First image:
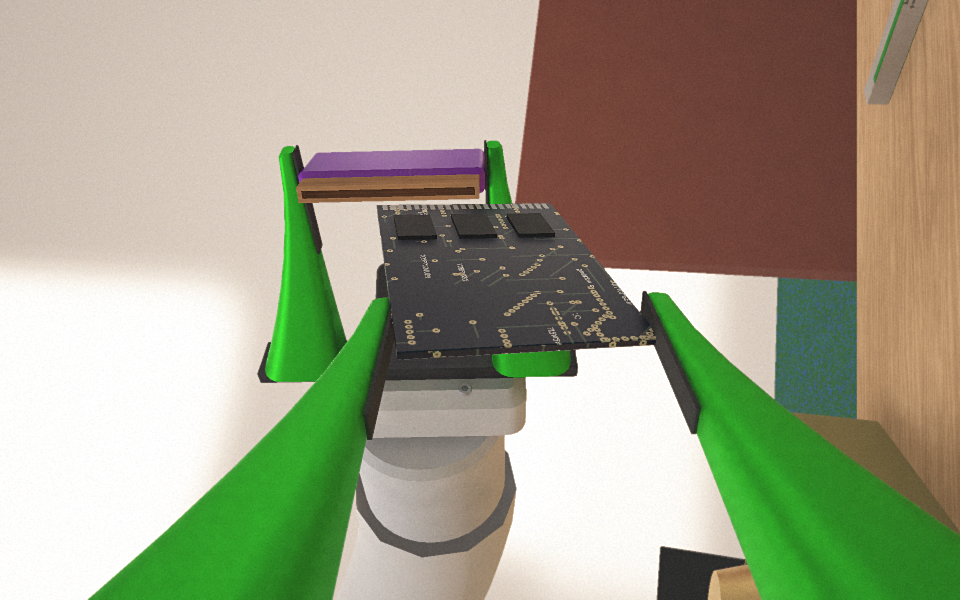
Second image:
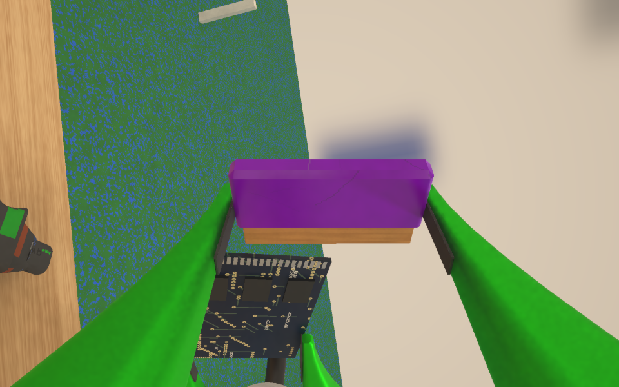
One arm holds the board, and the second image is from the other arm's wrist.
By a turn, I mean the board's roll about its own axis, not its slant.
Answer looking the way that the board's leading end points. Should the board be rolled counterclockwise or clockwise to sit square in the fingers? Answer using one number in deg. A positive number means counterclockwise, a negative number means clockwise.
4.9
